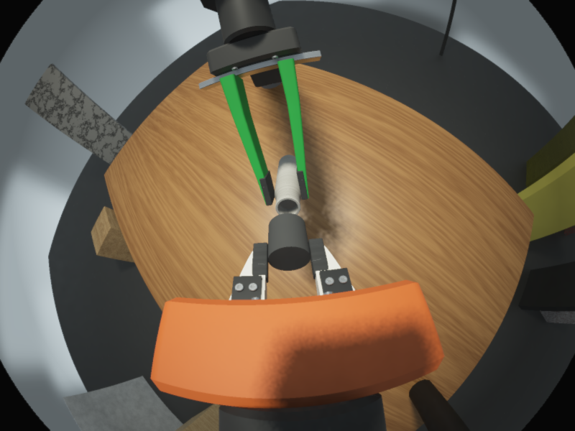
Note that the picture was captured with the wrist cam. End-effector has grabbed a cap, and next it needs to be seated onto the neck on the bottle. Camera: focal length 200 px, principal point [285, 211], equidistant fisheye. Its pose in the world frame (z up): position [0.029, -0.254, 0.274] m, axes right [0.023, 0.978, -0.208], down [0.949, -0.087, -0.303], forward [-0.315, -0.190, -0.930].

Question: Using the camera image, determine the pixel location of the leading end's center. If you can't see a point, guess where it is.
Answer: [286, 226]
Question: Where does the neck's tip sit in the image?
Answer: [287, 208]
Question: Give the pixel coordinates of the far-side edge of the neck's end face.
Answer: [287, 217]
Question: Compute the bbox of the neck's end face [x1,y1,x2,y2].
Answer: [275, 197, 299, 217]
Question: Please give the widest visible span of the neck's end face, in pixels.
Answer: 24 px
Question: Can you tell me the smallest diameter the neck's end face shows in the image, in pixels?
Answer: 20 px
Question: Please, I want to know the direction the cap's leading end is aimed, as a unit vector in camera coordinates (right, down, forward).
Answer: [-0.05, -0.66, 0.75]
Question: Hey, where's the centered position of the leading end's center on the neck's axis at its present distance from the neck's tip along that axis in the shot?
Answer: [287, 229]
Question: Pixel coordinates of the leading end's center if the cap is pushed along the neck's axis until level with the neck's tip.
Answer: [287, 205]
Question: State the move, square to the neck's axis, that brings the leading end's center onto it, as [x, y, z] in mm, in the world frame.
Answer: [1.8, -0.2, -2.5]
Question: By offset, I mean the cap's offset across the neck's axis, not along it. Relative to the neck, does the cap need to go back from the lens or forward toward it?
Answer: Back from the lens, 3.0 mm.
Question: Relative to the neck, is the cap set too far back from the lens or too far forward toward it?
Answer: Too far forward toward the lens, 3.0 mm.
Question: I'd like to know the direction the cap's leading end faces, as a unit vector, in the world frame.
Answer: [-0.86, -0.13, -0.49]
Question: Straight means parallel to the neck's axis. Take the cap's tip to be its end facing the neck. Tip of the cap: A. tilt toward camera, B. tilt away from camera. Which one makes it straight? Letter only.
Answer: B
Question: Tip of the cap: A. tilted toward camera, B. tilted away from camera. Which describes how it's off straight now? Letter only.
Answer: A
